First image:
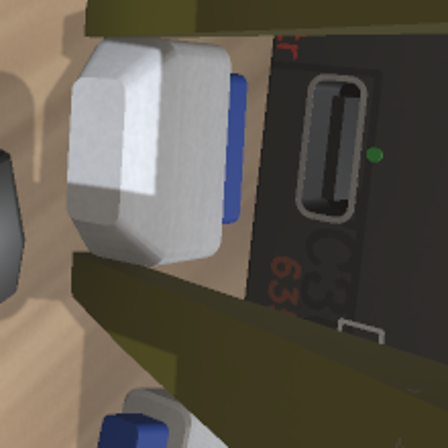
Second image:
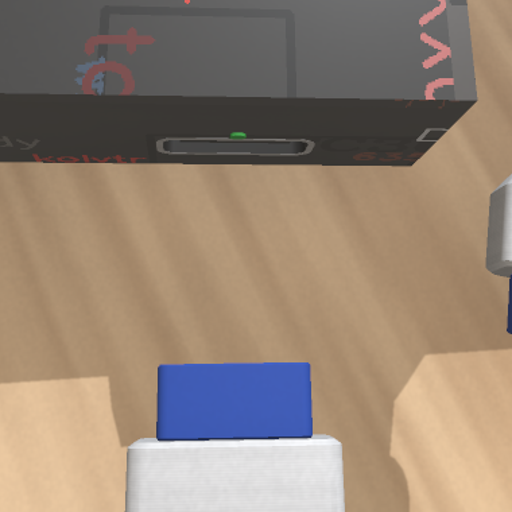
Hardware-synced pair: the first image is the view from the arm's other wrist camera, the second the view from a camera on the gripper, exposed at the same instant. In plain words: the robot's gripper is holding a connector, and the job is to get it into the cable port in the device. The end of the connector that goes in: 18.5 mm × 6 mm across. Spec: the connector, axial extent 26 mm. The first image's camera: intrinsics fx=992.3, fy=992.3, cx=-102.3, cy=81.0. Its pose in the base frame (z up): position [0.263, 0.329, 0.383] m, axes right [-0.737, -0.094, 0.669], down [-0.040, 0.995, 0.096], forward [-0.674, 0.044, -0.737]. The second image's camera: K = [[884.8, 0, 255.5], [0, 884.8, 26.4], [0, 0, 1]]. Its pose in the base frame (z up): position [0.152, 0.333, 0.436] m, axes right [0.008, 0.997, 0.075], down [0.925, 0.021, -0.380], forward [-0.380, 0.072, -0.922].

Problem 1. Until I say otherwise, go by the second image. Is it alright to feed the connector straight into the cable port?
No. Twist the connector 3° clockwise, as seen from its back end. Shift the connector 1.6 mm towards the camera. Then slide it straight in.
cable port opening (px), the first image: (330, 148)
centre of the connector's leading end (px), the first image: (222, 147)
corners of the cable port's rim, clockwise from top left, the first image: (315, 78), (362, 83), (346, 219), (300, 210)
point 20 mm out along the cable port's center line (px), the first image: (261, 149)
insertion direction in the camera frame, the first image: [0.74, 0.04, 0.67]
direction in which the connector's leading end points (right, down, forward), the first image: [0.74, 0.03, 0.67]
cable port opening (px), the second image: (235, 146)
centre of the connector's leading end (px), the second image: (234, 363)
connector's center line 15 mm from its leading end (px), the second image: (235, 500)
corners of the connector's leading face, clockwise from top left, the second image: (157, 364), (311, 361), (307, 363), (160, 365)
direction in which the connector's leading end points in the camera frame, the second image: [-0.02, -0.93, 0.37]
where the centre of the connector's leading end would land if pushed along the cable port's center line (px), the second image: (234, 149)
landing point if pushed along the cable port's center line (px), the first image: (319, 146)
